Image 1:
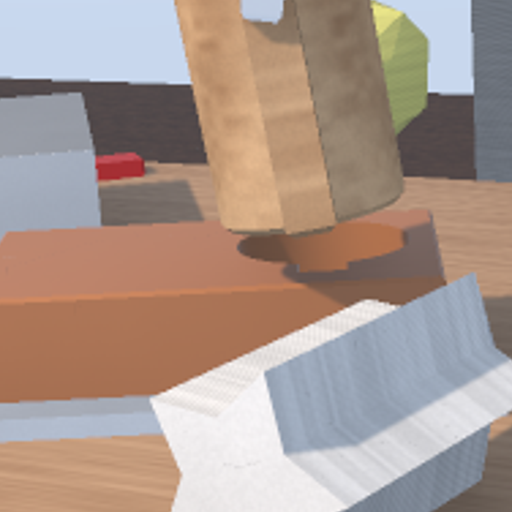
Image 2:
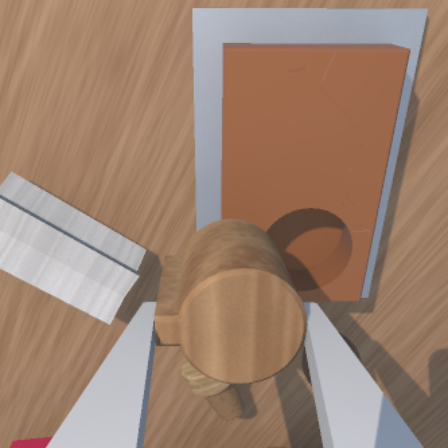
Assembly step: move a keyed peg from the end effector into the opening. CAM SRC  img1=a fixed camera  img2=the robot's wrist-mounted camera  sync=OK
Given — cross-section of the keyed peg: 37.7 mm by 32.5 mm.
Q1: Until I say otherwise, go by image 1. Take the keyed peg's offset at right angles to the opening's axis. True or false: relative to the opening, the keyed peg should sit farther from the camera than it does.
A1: True

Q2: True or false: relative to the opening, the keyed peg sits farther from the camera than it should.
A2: False

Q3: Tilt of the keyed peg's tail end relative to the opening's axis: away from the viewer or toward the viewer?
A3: away

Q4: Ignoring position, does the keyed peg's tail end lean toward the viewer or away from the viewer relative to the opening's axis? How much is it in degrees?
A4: away, 2°

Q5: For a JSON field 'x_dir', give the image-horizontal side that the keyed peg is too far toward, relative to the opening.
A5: left

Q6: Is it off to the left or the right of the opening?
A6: left

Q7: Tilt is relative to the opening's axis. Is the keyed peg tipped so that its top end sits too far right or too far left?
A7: left

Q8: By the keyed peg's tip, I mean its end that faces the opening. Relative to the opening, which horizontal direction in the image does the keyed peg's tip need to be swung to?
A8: Left

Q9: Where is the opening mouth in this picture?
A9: (323, 241)

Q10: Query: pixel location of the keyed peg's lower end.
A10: (314, 211)

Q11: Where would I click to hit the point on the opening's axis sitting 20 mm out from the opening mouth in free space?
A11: (317, 136)

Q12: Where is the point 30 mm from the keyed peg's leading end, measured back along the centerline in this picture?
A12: (280, 39)

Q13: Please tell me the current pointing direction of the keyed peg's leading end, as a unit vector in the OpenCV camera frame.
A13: [0.19, 0.93, 0.31]

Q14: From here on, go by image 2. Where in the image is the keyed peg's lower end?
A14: (229, 265)

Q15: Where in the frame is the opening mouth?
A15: (305, 251)

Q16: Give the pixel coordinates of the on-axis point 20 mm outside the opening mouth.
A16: (315, 279)

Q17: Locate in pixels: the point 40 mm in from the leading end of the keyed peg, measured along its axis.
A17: (240, 319)

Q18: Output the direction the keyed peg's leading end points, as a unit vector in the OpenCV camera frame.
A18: [-0.04, -0.42, 0.91]

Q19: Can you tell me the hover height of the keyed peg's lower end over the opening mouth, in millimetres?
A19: 12.1 mm

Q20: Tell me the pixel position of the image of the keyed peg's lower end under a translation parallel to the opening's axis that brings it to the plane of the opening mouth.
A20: (229, 249)

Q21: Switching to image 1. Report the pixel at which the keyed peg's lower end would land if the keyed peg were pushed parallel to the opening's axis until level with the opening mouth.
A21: (318, 279)

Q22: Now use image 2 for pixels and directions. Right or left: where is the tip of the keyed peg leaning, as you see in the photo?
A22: left

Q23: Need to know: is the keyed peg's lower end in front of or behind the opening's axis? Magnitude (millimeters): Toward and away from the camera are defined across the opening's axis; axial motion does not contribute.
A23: in front, 7.5 mm

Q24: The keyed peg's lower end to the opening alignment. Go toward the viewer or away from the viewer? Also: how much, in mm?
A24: away, 7.5 mm
